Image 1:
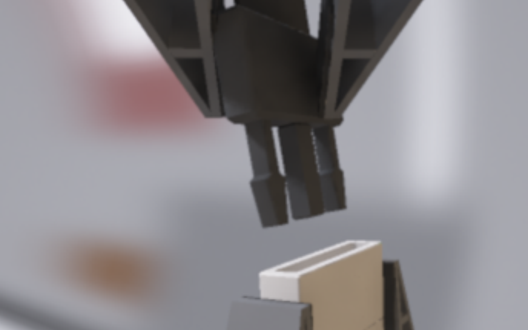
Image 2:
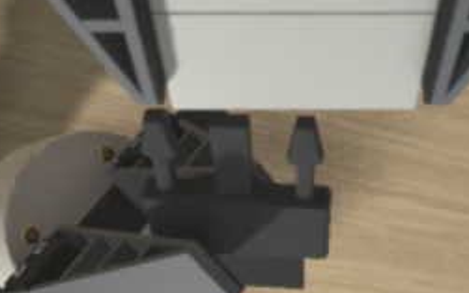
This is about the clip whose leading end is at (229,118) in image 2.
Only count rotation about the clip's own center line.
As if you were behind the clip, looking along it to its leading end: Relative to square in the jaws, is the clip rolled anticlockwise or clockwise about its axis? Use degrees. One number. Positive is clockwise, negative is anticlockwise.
29
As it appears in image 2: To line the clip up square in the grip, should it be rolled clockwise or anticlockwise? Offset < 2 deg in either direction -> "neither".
clockwise
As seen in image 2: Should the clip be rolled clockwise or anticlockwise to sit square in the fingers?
clockwise
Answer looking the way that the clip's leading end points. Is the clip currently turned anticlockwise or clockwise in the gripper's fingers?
clockwise
